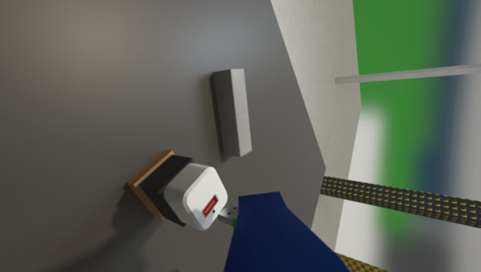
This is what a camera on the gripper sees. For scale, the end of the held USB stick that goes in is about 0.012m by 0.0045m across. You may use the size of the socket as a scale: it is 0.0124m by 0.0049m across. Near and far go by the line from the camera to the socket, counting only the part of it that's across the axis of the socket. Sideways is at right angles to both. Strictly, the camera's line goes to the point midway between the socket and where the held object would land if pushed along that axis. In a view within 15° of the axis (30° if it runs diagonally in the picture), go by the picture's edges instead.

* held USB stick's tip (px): (224, 211)
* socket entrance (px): (210, 205)
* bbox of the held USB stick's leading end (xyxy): [217, 202, 231, 221]
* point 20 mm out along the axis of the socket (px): (236, 215)
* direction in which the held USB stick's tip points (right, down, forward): [-0.81, -0.06, 0.59]
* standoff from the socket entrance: 10.8 mm
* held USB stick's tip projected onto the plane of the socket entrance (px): (211, 206)
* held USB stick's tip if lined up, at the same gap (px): (224, 210)

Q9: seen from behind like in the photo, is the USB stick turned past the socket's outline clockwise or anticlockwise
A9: clockwise

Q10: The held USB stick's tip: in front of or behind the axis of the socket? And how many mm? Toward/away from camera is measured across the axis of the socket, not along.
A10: behind, 0.9 mm

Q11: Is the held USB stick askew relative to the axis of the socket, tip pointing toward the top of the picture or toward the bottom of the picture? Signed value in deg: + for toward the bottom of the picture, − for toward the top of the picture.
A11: 0.0

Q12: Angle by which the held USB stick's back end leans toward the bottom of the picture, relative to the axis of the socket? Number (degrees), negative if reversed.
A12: 0.0
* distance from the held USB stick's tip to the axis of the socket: 1.0 mm
